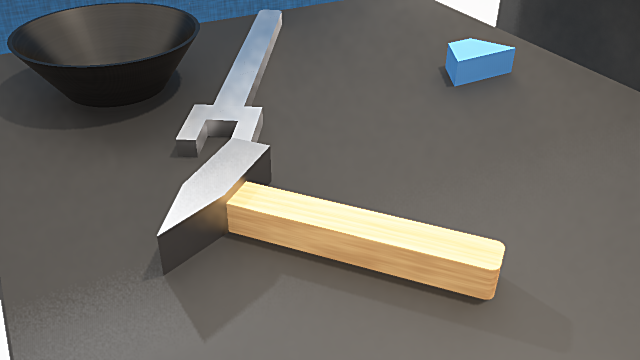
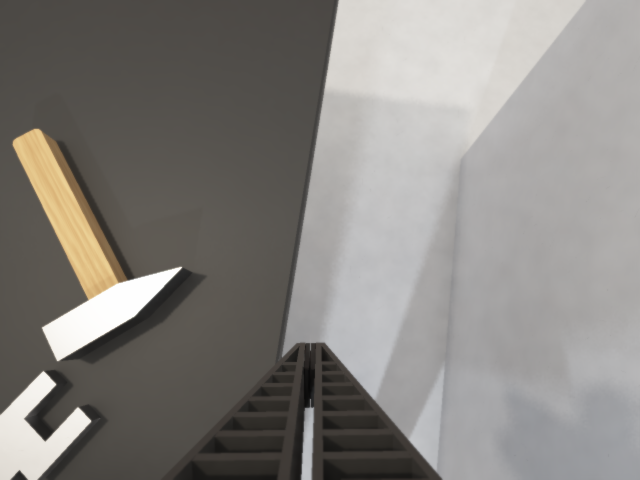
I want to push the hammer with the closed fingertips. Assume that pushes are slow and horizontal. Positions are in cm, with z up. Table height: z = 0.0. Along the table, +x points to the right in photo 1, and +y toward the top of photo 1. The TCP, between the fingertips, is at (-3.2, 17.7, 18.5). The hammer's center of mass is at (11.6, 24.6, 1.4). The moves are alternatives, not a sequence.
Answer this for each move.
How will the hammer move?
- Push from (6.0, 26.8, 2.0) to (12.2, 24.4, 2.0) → It slides along with almost no turn.
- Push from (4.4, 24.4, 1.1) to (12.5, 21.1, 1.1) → It slides, and turns counterclockwise by about 40° (seen from above).
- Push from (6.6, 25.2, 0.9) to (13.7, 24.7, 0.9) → It slides along with almost no turn.
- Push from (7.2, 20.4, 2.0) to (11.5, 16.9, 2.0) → It slides, and turns counterclockwise by about 20° (seen from above).
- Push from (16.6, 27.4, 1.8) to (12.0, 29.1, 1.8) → It slides, and turns counterclockwise by about 25° (seen from above).
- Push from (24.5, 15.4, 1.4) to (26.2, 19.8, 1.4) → It slides, and turns counterclockwise by about 15° (seen from above).
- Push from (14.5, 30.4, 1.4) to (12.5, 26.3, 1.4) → It slides along with almost no turn.
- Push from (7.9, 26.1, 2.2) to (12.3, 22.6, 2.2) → It slides, and turns counterclockwise by about 25° (seen from above).
